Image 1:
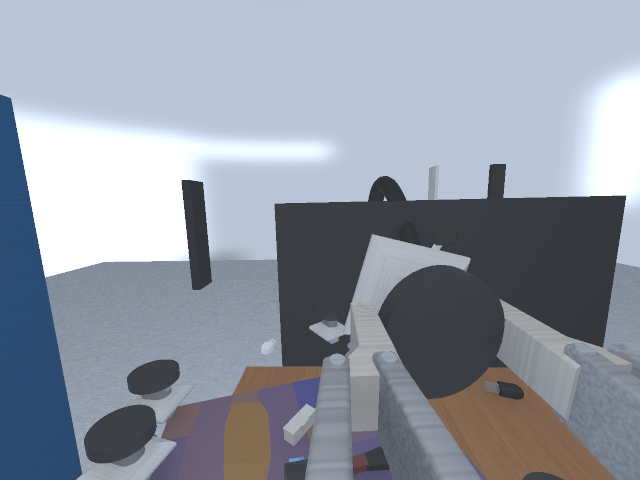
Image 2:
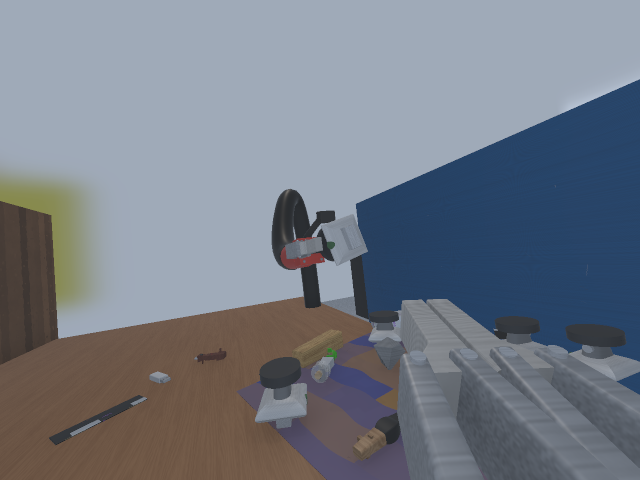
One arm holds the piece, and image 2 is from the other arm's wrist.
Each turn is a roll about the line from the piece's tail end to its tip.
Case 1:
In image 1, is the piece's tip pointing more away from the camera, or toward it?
Away
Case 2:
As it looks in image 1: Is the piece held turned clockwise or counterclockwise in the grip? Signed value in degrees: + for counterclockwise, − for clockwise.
-15
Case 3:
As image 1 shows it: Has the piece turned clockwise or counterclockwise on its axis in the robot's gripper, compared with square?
Clockwise
